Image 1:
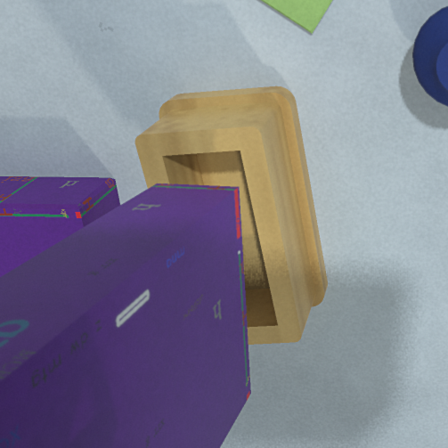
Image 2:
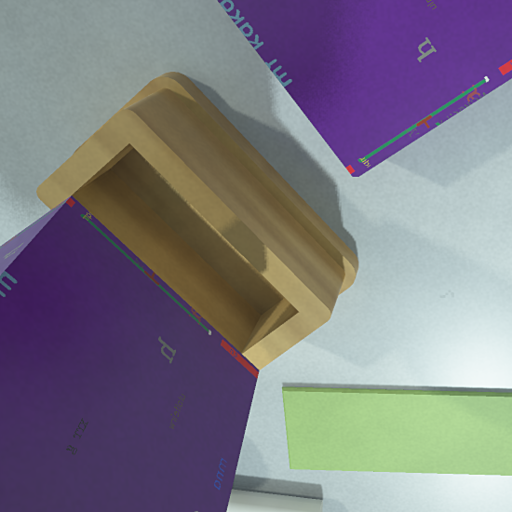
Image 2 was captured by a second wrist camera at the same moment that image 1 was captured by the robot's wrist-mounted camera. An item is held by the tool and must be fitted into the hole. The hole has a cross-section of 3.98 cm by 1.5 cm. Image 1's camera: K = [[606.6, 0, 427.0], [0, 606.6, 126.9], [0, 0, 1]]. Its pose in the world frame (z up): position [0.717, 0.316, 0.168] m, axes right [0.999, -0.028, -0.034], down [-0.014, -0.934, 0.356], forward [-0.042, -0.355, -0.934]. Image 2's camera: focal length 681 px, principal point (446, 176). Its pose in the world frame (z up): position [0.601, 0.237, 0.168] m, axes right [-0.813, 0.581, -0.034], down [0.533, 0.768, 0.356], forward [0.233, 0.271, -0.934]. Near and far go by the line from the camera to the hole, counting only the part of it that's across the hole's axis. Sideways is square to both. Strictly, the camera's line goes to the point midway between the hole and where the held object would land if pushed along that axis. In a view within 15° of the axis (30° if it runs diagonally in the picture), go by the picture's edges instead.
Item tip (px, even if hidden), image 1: (207, 289)
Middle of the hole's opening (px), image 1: (223, 245)
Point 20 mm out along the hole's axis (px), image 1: (181, 309)
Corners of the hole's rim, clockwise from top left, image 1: (162, 155), (240, 150), (278, 325), (208, 329)
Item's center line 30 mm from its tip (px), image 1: (103, 404)
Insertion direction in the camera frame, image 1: [0.03, -0.36, 0.93]
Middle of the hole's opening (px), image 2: (187, 255)
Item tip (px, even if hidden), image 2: (138, 310)
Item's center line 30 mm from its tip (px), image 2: (53, 472)
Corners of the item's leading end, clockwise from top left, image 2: (8, 246), (73, 199), (253, 366), (193, 403)
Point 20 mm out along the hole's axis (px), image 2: (133, 320)
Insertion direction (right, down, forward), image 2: [0.03, -0.36, 0.93]
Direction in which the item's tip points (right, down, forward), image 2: [-0.09, -0.43, 0.90]
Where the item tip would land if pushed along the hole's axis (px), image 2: (178, 263)
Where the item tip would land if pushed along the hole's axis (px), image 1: (235, 244)

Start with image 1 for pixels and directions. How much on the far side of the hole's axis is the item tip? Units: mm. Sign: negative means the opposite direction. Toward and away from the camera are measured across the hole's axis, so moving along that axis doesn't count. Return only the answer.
-1.6

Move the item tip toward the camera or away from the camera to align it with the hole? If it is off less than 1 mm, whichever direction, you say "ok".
Away

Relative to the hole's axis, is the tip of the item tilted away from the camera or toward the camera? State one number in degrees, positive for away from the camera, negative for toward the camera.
+4.9

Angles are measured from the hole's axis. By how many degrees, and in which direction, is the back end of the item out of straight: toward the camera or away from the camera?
4.9°, toward the camera

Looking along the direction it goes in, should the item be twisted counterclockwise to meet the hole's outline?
Yes.

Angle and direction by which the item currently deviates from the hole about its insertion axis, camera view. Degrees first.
5.5° clockwise

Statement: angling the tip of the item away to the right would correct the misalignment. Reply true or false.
false

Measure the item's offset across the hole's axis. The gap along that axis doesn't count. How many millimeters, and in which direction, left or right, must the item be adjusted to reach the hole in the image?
1.9 mm, left
